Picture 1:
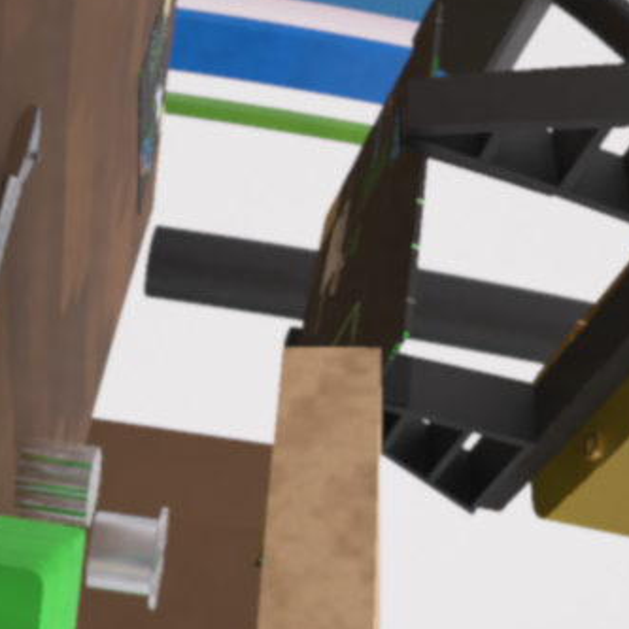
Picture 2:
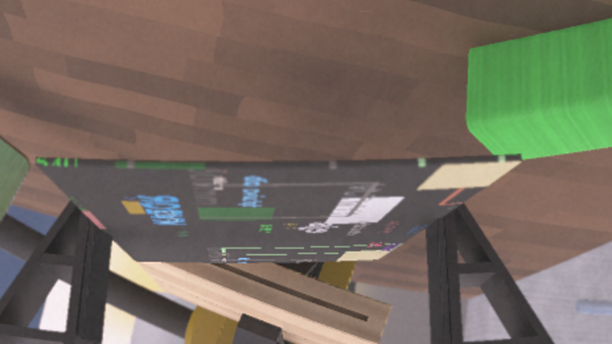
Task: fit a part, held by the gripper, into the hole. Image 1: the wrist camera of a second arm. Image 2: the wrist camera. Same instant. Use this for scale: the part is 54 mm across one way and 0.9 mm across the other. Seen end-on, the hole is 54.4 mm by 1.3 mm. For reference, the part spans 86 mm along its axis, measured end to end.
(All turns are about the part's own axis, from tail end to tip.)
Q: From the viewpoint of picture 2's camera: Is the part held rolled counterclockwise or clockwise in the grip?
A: Counterclockwise
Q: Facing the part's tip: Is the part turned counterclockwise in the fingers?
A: No
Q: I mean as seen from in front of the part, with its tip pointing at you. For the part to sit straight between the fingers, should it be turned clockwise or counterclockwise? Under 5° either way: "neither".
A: neither
